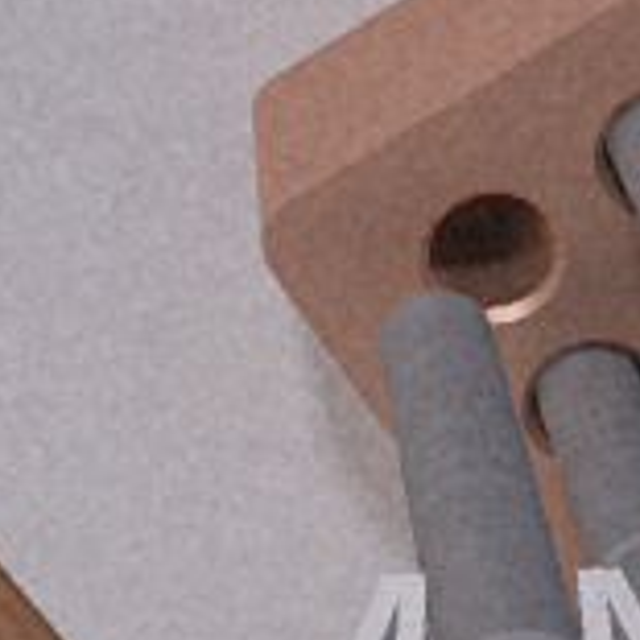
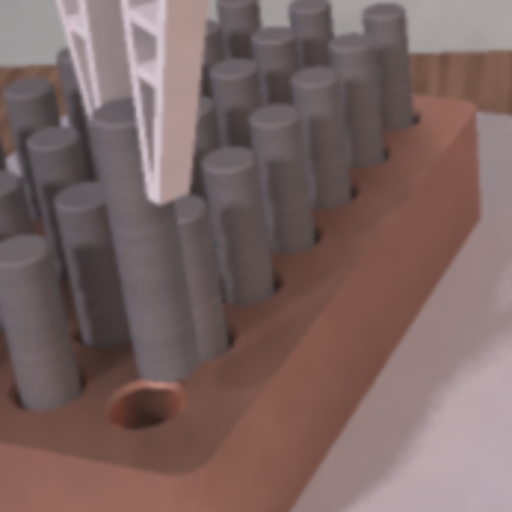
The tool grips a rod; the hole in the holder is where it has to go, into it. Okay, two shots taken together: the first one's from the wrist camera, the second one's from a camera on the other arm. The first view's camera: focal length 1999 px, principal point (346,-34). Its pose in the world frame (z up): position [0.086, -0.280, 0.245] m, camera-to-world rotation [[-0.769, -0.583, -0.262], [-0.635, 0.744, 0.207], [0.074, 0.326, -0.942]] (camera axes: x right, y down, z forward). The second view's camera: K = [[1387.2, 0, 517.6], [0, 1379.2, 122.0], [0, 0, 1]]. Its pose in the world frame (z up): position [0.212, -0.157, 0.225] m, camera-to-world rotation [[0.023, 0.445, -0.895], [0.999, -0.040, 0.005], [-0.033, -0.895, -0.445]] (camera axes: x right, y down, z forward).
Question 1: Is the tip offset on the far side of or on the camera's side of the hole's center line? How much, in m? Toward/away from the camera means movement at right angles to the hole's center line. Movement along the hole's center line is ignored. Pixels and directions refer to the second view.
0.005 m to the camera's side
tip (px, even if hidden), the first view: (435,337)
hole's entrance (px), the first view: (493,256)
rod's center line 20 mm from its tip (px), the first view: (462,453)
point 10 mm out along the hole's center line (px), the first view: (509,305)
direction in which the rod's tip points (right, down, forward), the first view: [-0.07, -0.33, 0.94]
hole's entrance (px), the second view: (145,403)
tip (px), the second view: (169,367)
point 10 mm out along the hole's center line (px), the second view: (136,358)
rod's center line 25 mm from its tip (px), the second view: (148,248)
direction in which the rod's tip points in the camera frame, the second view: [0.03, 0.89, 0.45]
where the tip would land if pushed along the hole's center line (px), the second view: (178,413)
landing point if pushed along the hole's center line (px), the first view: (423,285)
